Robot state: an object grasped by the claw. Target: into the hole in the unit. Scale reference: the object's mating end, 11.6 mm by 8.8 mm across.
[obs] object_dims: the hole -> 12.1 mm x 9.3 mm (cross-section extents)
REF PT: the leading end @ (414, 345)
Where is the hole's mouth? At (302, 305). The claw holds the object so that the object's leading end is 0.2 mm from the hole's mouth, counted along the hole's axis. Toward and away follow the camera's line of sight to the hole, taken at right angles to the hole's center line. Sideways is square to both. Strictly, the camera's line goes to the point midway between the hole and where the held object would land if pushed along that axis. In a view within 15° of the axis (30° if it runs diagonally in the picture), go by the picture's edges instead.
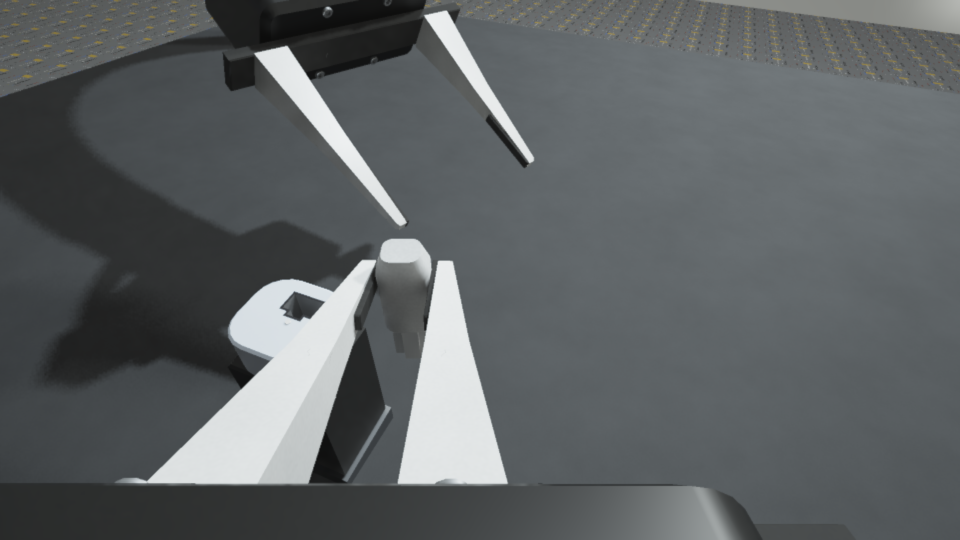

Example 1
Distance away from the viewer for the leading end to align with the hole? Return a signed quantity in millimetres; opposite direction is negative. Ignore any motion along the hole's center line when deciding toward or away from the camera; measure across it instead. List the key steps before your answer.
Leading end at (414, 345), hole at (302, 305)
Gap along the axis ≈ 0.2 mm
Pushed straight in, it lands at (414, 345)
Its miss has a component of 68.9 px toward the viewer
Scale that way ≈ 2.18 px/mm
Offset = 68.9 / 2.18 = 31.6 mm
So: 31.6

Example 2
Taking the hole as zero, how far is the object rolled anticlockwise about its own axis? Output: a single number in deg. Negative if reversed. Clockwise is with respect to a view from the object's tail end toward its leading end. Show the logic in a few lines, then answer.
Across its leading end, its midline runs from (397, 345) to (431, 345)
Matched to the hole, that would run from (399, 340) to (430, 350)
So it's rolled about 23° anticlockwise
So: 23

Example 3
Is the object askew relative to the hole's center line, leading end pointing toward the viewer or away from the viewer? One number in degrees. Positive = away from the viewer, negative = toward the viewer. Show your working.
Leading end at (414, 345)
30 mm back along its center line: (406, 284)
If it were straight, that would be at (406, 284)
The difference has a component of 0.0 px toward the viewer
At about 2.47 px/mm, that's 0.0 / 2.47 = 0.0 mm
Its tail end leans asin(0.0 / 30) = 0° that way
So: 0

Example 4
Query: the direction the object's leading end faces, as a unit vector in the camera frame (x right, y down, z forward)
[0.00, 0.70, 0.71]
